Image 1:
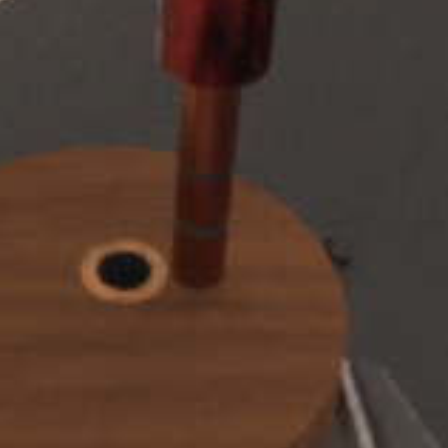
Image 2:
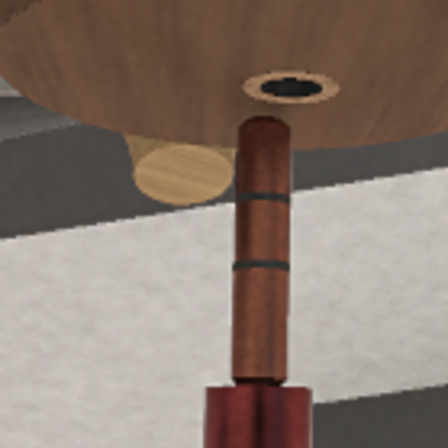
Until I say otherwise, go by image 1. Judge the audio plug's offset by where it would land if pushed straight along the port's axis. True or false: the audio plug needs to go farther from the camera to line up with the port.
True
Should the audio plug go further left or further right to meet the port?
left
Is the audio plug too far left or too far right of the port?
right
